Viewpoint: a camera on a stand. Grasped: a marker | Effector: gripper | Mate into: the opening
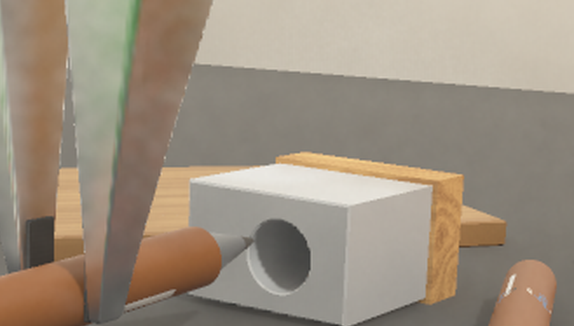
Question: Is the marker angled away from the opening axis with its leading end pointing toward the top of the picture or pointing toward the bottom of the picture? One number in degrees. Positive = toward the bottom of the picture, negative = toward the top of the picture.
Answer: -1

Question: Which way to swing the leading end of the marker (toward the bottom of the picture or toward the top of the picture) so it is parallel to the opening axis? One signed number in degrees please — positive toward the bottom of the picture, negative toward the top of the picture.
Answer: 1

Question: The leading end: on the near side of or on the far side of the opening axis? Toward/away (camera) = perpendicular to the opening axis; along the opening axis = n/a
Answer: near side

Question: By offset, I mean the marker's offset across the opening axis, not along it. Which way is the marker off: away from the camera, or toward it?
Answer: toward

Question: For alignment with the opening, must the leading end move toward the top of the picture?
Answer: no

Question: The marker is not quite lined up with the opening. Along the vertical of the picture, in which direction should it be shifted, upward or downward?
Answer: Downward
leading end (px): (251, 240)
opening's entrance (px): (278, 257)
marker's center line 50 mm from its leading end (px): (120, 279)
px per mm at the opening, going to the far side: 3.3
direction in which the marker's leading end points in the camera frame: [0.46, -0.22, 0.86]
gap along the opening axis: 13.0 mm
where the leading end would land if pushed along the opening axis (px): (281, 233)
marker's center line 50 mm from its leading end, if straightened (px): (116, 274)
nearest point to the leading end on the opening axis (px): (248, 265)
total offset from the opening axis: 6.2 mm
